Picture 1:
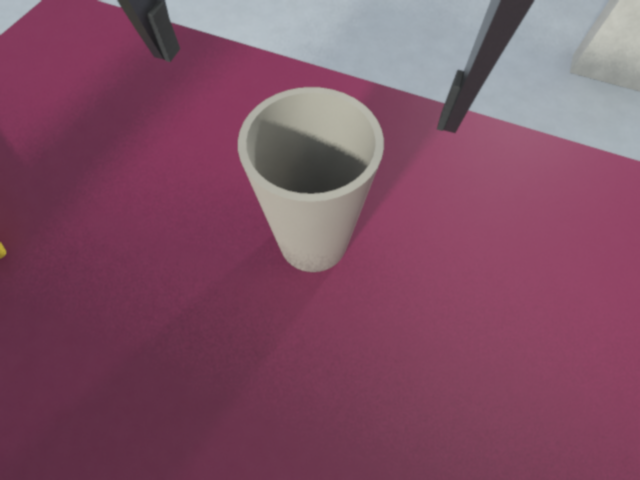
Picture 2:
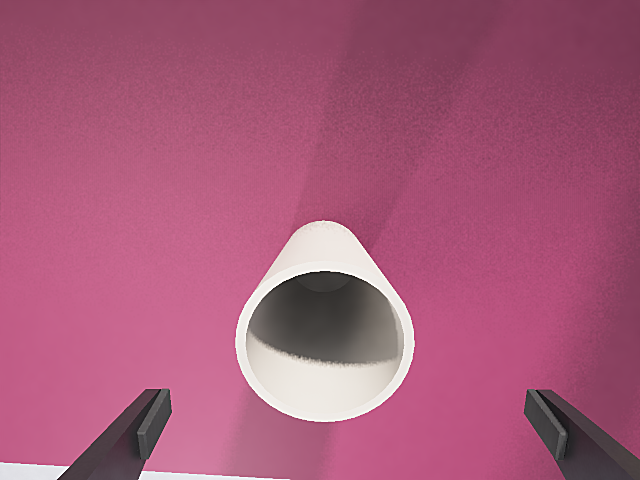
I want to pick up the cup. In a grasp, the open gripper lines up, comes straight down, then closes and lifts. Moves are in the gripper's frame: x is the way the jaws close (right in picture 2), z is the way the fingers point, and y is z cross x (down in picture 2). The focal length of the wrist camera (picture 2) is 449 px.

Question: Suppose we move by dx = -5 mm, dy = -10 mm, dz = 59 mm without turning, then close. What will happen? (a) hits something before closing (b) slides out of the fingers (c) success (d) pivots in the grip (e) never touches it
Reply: c

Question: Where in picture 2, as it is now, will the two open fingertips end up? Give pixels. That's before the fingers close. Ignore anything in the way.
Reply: (202, 295) and (457, 295)

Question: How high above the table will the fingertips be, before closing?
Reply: 56 mm
